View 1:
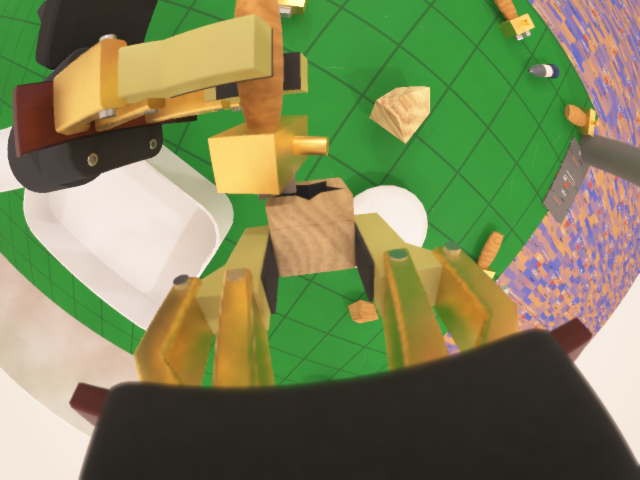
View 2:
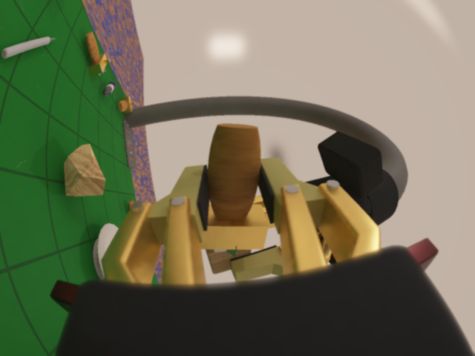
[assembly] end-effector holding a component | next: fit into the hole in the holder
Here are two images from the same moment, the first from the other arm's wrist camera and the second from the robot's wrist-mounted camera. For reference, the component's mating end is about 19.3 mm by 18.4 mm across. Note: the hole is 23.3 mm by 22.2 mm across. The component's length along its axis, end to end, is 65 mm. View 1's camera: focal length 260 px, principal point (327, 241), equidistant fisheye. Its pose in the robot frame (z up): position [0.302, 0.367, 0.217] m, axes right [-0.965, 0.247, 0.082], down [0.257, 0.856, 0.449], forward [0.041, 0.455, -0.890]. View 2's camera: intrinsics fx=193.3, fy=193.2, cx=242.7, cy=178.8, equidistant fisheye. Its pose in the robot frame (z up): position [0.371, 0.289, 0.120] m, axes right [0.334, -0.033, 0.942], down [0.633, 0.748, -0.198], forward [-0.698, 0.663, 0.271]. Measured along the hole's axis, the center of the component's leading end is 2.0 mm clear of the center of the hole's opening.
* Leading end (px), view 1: (270, 188)
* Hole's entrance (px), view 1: (307, 189)
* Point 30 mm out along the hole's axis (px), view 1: (297, 98)
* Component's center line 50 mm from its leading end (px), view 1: (259, 32)
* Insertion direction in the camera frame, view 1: [0.09, 0.89, 0.44]
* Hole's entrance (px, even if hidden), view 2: (223, 232)
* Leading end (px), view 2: (228, 244)
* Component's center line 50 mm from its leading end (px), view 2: (234, 160)
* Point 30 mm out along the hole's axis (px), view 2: (217, 193)
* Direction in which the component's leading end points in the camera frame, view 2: [-0.09, 0.89, 0.44]
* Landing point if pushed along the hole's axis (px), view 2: (229, 246)
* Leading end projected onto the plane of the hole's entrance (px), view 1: (271, 194)
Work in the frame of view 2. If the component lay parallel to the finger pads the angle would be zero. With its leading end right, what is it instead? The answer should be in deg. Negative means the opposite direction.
-9
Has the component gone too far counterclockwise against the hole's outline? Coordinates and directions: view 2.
No
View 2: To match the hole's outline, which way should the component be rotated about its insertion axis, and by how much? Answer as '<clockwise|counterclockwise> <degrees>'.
counterclockwise 15
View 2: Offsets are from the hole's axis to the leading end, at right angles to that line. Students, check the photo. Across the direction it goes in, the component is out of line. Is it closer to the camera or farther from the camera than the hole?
Closer
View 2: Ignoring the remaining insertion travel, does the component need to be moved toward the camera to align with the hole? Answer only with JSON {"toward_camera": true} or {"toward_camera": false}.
{"toward_camera": false}
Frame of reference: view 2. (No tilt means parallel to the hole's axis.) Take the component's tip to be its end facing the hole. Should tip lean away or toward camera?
away
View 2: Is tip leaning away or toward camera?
toward
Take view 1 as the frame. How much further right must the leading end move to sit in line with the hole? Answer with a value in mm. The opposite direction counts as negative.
12.0
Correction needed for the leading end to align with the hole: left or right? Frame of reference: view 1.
Right
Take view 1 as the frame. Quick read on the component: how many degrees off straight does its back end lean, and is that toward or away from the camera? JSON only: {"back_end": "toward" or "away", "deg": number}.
{"back_end": "toward", "deg": 9}
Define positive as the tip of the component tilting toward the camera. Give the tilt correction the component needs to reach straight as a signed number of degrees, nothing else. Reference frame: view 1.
9
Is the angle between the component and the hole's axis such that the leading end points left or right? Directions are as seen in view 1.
Left
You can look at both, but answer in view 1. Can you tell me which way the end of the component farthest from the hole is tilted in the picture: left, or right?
Right
